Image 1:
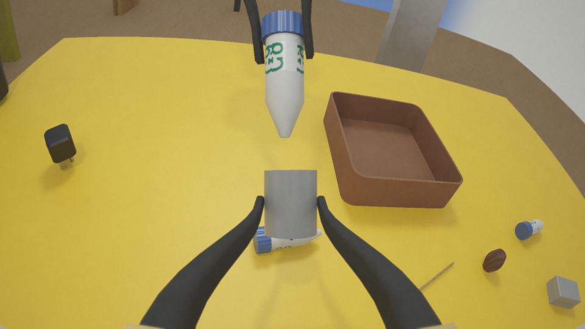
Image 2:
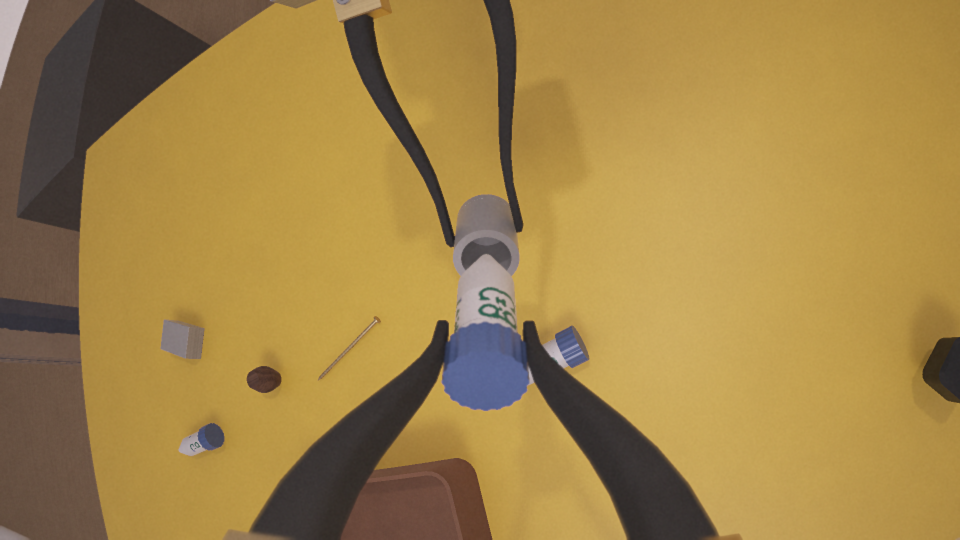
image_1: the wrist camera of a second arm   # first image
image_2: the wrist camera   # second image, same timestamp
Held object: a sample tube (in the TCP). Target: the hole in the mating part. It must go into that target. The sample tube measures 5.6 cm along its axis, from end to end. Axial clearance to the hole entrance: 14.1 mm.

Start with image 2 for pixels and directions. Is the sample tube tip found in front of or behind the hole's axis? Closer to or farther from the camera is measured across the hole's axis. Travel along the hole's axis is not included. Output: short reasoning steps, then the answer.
Image 2: tip at (486, 259), hole at (486, 258)
Image 1: tip at (284, 137), hole at (290, 170)
Let g be the gap along the axis, d the offset away from image 2's camera, and s the offset to the right in image 2
s ≈ 0.0 mm
In image 2 it looks 0.3 mm out along the axis: 0.54 g + 0.84 d = 0.3
In image 1 it looks 14.3 mm out along the axis: 1.0 g - 0.02 d - 0.01 s = 14.3
Solving: g = 14.1 mm, d = -8.7 mm
=> In front
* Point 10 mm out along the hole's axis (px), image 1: (290, 148)
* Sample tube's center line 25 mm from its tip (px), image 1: (284, 81)
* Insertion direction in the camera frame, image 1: [0.01, 1.00, -0.03]
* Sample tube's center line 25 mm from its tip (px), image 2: (486, 305)
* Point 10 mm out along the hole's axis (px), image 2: (486, 274)
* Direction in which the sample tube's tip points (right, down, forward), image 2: [0.02, -0.56, 0.83]
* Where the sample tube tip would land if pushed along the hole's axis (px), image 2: (486, 238)
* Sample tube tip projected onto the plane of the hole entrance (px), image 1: (285, 170)
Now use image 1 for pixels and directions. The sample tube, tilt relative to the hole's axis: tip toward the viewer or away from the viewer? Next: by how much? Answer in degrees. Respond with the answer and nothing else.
0°
